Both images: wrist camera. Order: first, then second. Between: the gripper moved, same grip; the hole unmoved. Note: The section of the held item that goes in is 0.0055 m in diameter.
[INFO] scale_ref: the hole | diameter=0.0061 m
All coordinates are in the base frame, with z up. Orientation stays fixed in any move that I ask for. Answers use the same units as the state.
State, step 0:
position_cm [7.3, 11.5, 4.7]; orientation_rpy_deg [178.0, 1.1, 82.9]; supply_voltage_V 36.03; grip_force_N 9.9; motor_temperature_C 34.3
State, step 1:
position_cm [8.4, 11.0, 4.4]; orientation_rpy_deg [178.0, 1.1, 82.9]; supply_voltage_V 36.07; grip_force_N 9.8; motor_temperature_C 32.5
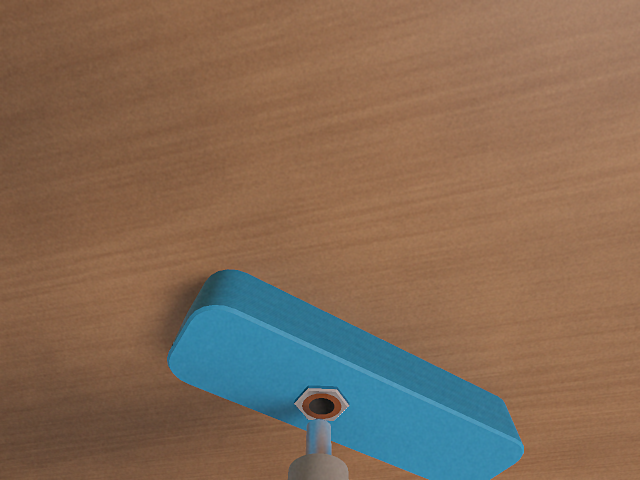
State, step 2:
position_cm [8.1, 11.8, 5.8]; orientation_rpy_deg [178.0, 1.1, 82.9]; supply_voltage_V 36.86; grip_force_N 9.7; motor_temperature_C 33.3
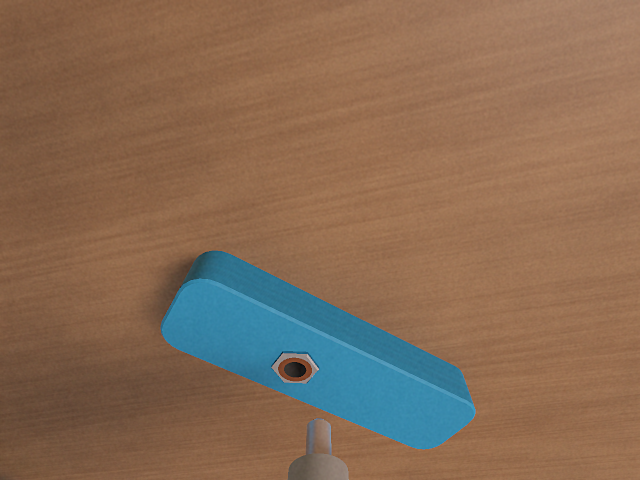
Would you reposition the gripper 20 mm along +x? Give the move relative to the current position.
[2.0, 0.0, 0.0]
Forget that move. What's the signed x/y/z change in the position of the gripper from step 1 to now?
[-0.3, 0.8, 1.4]
